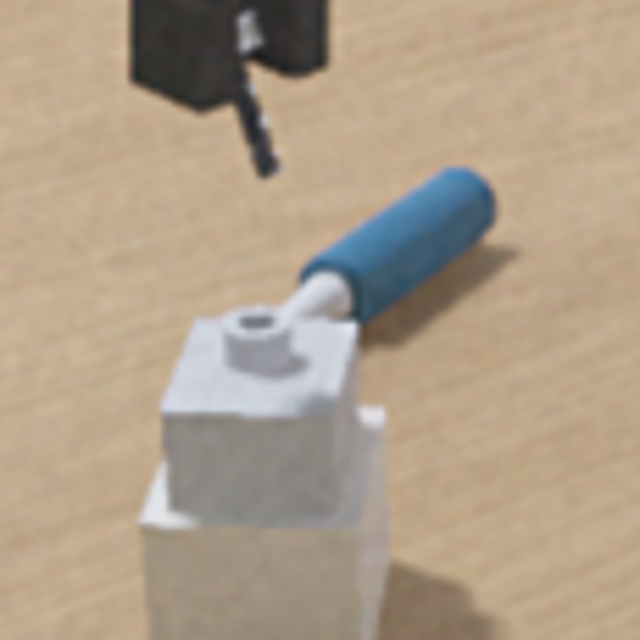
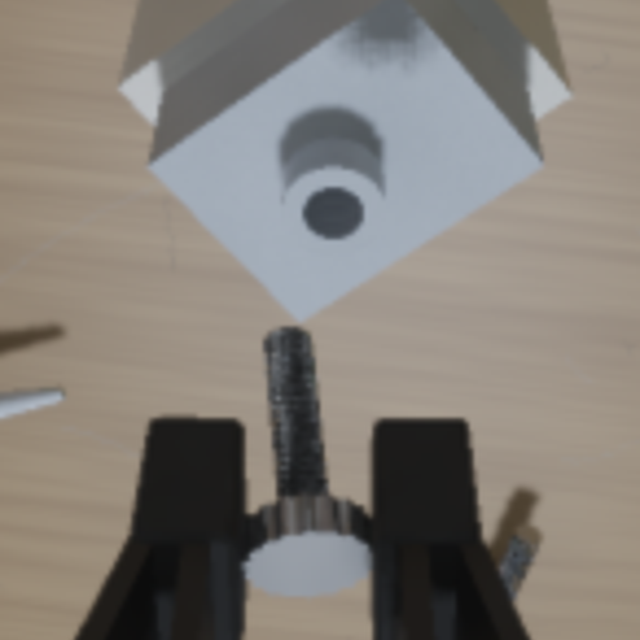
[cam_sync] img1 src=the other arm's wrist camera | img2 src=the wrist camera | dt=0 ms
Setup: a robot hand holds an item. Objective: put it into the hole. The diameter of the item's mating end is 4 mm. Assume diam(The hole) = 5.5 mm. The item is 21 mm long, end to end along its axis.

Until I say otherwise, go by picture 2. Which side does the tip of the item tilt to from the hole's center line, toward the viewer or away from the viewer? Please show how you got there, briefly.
If it were straight, the item would be seen about 36° from end-on
It's seen about 53° from end-on
Its rear end leans 53 - 36 = 17° away from the viewer, so its tip points toward the viewer
So: toward

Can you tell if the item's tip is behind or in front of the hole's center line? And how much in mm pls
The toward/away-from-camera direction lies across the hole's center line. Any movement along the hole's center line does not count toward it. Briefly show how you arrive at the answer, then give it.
Picture 2: tip at (287, 340), hole at (333, 213)
Picture 1: tip at (270, 175), hole at (256, 321)
Let g be the gap along the axis, d the offset away from picture 2's camera, and s the offset to the right in picture 2
s ≈ -3.6 mm
In picture 2 it looks 10.0 mm out along the axis: 0.53 g + 0.85 d + 0.02 s = 10.0
In picture 1 it looks 18.8 mm out along the axis: 0.91 g + 0.31 d - 0.27 s = 18.8
Solving: g = 19.7 mm, d = -0.5 mm
So: 0.5 mm in front

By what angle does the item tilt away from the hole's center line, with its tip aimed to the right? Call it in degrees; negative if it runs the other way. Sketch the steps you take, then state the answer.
Tip at (287, 340)
20 mm back along its center line: (309, 559)
If it were straight, that would be at (281, 507)
The difference has a component of 28.8 px to the right
At about 14.16 px/mm, that's 28.8 / 14.16 = 2.0 mm
Its rear end leans asin(2.0 / 20) = 6° that way, so its tip points to the left
So: -6

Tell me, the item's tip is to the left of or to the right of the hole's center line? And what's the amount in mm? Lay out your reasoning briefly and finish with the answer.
Tip at (287, 340), hole at (333, 213)
Gap along the axis ≈ 19.6 mm
Pushed straight in, it lands at (293, 210)
Its miss has a component of 40.7 px to the left
Scale that way ≈ 11.37 px/mm
Offset = 40.7 / 11.37 = 3.6 mm
So: 3.6 mm left
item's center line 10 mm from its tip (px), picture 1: (246, 103)
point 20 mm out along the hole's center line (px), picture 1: (248, 180)
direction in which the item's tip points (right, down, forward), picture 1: [0.32, 0.93, 0.20]
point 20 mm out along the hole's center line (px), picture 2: (333, 346)
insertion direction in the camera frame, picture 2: [0.00, -0.53, 0.85]
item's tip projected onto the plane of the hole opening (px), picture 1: (277, 314)

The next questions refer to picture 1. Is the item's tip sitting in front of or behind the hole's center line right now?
behind

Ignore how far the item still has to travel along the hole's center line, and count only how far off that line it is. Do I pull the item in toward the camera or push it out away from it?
Pull it in toward the camera, 2.2 mm.
